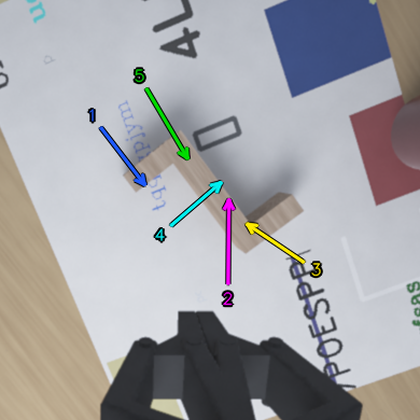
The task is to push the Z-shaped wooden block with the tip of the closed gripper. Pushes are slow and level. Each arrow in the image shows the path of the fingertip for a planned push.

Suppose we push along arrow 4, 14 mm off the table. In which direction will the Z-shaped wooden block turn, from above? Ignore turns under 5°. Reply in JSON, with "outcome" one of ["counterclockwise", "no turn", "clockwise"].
{"outcome": "no turn"}
